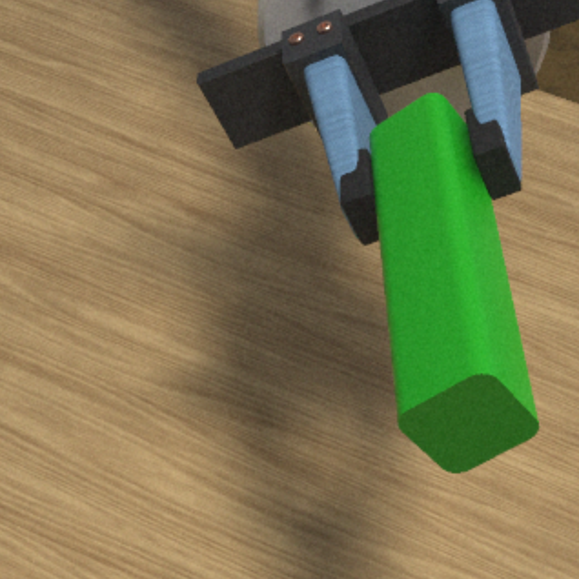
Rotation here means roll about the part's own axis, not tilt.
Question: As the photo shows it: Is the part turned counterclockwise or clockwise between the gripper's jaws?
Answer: counterclockwise
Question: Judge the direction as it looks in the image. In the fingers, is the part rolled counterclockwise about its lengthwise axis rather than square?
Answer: yes
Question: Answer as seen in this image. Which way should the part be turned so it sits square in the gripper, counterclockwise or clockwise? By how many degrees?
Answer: 14° clockwise
